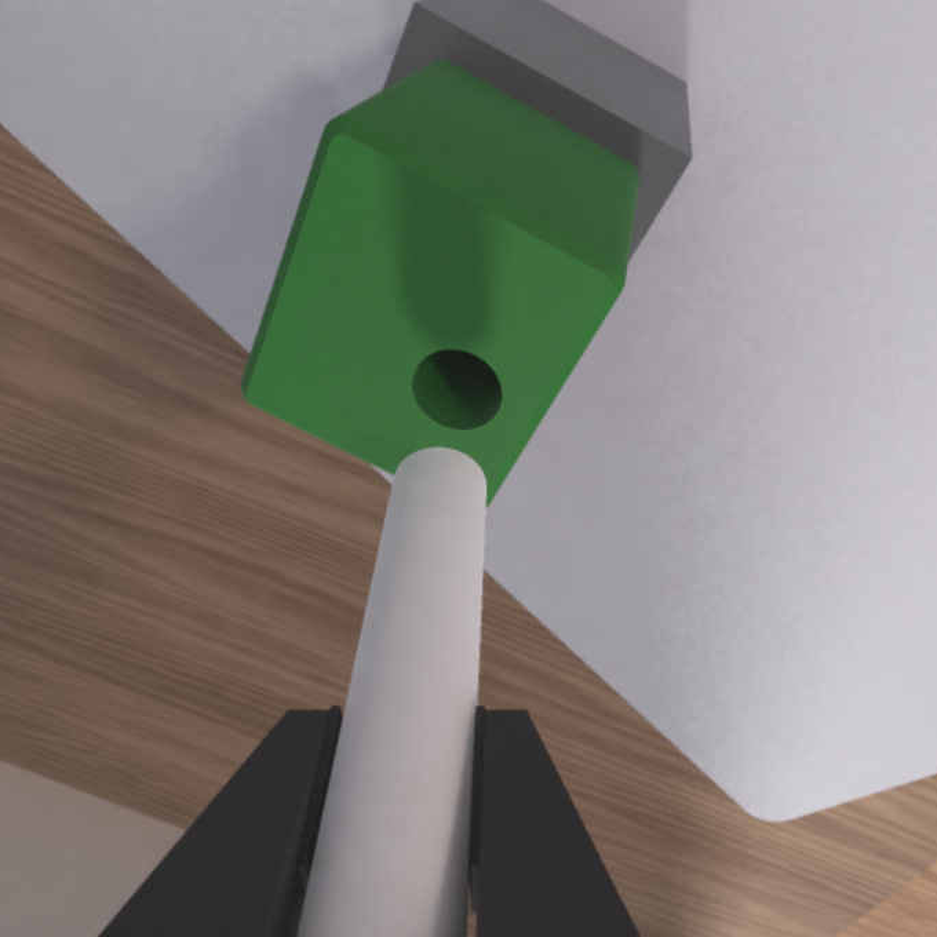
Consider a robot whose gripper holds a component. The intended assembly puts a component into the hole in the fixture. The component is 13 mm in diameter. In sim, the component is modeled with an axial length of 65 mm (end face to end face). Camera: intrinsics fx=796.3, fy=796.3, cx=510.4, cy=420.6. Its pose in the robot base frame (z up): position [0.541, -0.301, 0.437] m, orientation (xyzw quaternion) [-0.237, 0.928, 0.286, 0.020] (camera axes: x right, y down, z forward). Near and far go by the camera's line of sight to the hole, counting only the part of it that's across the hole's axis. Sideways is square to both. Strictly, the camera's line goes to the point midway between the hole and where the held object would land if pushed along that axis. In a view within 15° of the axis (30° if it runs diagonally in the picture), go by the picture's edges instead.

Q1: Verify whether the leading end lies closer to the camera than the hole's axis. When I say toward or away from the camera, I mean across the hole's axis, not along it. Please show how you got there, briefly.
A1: Leading end at (440, 481), hole at (456, 390)
Gap along the axis ≈ 12.5 mm
Pushed straight in, it lands at (460, 433)
Its miss has a component of 37.7 px farther from the camera
Scale that way ≈ 5.48 px/mm
Offset = 37.7 / 5.48 = 6.9 mm
Final answer: no
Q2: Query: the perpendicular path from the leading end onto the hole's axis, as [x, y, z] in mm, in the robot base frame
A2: [3.6, -6.7, 0.0]
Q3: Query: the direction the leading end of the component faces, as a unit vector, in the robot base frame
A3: [0.16, 0.07, -0.99]
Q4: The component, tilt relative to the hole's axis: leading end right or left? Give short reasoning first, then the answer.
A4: Leading end at (440, 481)
50 mm back along its center line: (397, 821)
If it were straight, that would be at (301, 812)
The difference has a component of 90.9 px right
At about 11.36 px/mm, that's 90.9 / 11.36 = 8.0 mm
Its rear end leans asin(8.0 / 50) = 9° that way, so its leading end points left
Final answer: left
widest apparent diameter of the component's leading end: 76 px
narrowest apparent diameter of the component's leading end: 61 px
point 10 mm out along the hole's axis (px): (440, 426)
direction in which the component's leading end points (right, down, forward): [0.00, -0.53, 0.85]
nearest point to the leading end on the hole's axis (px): (435, 435)
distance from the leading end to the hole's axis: 7.6 mm
